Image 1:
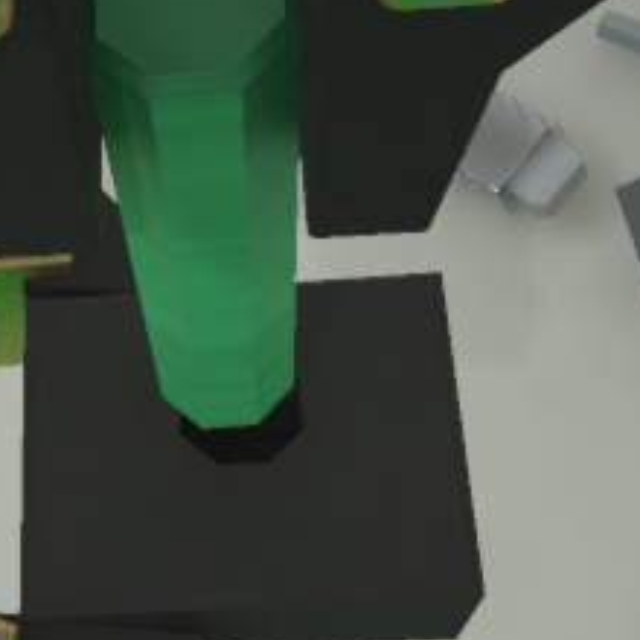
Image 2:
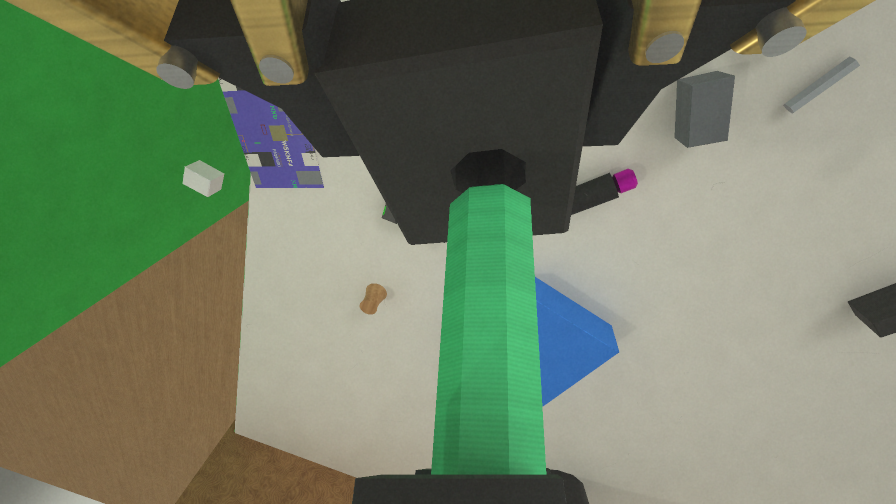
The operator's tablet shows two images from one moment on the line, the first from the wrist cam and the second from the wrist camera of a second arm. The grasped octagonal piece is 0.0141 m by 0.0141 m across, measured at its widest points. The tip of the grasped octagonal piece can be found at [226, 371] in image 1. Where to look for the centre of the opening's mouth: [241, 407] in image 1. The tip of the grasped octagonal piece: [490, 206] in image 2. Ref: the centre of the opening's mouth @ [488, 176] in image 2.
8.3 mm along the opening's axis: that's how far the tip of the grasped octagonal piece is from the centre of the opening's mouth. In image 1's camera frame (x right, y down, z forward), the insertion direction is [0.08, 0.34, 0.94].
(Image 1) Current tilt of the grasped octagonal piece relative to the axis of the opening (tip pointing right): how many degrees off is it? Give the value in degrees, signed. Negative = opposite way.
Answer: 1
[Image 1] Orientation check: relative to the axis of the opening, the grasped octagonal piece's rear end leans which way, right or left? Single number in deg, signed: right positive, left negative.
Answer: -1
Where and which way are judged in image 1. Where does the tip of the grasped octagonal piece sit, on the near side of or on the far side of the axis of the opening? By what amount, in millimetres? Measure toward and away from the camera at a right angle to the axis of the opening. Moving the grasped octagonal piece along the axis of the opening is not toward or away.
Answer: far side, 0.3 mm
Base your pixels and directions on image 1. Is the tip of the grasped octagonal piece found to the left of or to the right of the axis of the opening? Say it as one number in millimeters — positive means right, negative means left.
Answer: -1.5
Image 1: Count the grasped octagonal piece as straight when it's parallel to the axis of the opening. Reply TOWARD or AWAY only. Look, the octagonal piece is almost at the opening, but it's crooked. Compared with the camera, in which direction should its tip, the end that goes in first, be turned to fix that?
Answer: TOWARD
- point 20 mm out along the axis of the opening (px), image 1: [238, 316]
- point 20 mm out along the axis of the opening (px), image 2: [492, 267]
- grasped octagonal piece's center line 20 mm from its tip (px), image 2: [490, 309]
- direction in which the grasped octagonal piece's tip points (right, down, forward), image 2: [0.06, -0.87, 0.49]
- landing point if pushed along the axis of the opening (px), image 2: [489, 171]
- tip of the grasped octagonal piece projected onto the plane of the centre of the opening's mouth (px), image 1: [228, 406]
